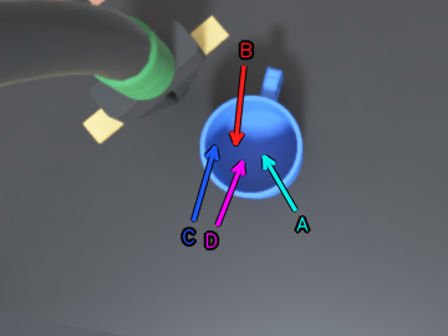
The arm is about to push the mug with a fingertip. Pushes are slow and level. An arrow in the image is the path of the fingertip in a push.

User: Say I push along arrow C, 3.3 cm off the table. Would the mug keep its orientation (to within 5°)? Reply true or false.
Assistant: false
